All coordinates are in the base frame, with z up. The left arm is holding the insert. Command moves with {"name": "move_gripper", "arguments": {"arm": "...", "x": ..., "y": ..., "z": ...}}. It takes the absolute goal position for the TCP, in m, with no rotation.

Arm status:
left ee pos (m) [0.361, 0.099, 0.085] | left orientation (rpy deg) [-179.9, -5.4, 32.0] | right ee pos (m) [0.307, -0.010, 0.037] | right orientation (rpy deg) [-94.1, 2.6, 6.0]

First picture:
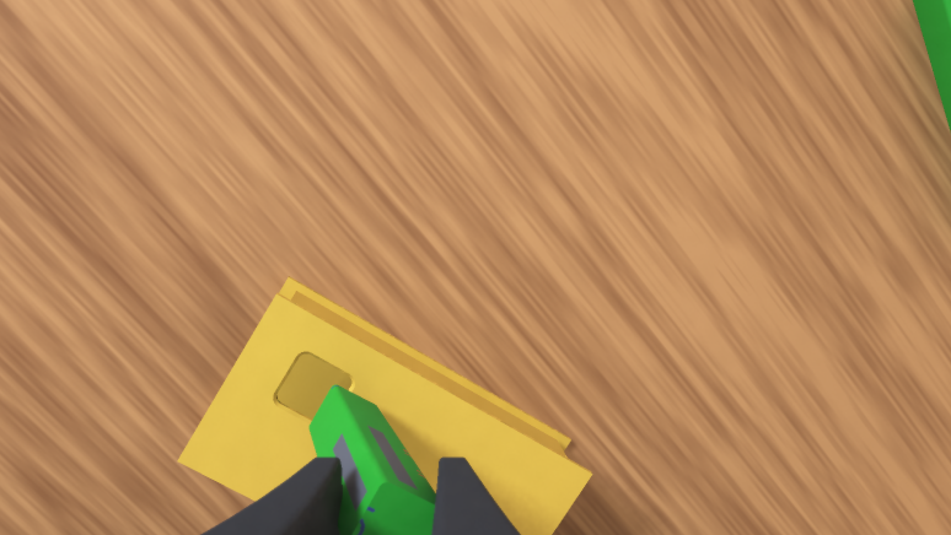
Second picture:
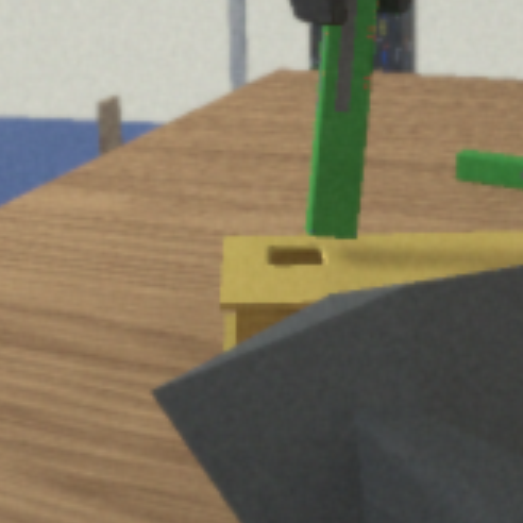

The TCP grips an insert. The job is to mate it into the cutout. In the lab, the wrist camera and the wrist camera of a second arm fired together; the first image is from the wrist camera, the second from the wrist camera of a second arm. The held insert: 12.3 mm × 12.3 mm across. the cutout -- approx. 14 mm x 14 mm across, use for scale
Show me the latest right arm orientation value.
[-94.1, 2.6, 6.0]
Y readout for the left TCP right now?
0.099 m
